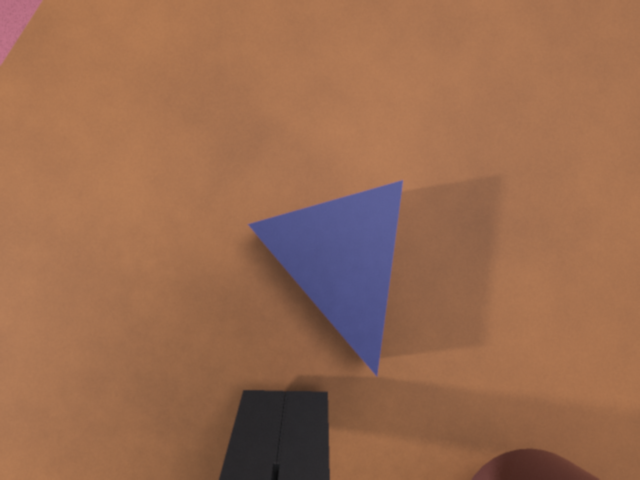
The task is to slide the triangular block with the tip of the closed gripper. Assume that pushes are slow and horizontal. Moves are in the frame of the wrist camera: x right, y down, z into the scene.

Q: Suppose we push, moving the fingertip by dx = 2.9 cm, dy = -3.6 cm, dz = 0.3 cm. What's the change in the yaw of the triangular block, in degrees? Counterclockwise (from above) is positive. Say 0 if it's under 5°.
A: 41
